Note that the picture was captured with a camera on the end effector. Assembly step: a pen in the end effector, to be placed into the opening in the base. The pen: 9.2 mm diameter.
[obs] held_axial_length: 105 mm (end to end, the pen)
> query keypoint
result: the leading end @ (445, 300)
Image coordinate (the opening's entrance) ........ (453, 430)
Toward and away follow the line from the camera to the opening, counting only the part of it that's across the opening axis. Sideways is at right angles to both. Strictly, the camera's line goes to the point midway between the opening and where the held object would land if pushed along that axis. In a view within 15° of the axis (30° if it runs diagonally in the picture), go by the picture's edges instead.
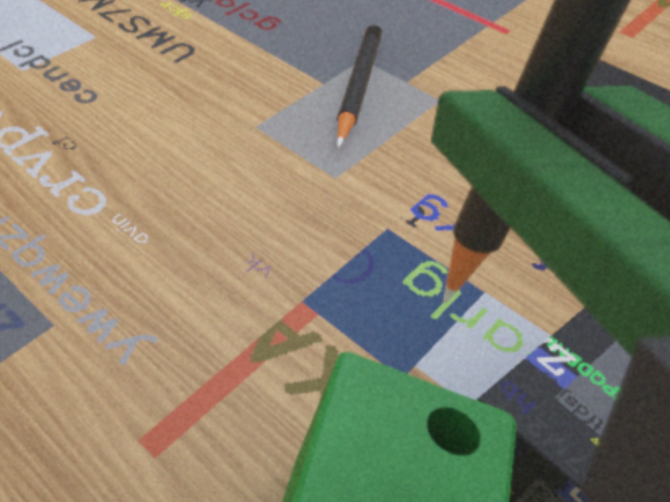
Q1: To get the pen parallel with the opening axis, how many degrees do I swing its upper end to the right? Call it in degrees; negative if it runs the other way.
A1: 1
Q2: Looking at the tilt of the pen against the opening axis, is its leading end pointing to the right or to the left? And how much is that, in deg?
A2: Right, 1°
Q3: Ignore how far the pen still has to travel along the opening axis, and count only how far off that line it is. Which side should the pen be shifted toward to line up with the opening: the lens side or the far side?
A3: the lens side
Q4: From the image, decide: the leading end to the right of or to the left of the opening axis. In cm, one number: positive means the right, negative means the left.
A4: -1.5
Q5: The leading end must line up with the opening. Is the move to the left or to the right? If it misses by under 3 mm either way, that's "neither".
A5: Right
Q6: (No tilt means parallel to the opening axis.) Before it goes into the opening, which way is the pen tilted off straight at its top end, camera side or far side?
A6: Camera side
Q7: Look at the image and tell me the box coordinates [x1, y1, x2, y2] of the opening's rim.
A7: [426, 407, 480, 455]
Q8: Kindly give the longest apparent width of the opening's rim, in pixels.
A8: 60 px
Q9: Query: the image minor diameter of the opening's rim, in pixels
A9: 42 px
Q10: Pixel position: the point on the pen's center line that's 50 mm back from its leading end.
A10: (531, 123)
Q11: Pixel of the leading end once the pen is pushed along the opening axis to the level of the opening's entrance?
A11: (401, 382)
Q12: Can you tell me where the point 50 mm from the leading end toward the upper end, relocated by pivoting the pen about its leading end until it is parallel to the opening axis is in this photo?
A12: (543, 120)
